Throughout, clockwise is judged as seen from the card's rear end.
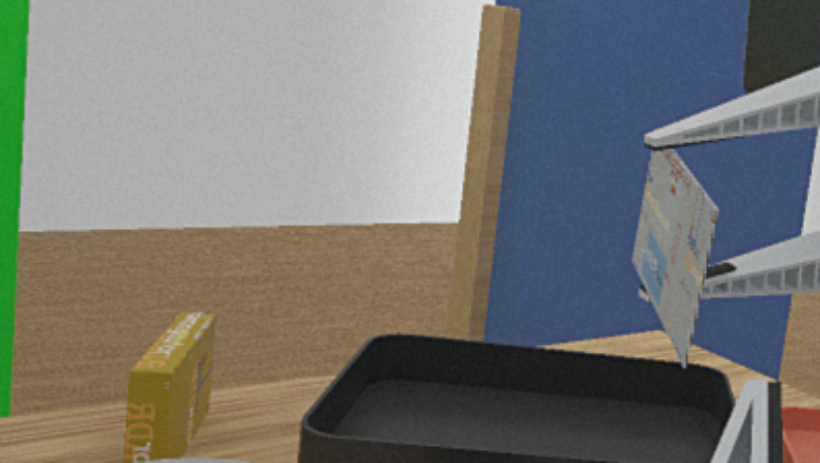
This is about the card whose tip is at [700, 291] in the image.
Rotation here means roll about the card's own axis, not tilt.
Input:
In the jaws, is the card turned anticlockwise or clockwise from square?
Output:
anticlockwise

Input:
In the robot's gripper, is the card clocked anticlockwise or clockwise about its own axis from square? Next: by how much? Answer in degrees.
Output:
8 degrees anticlockwise
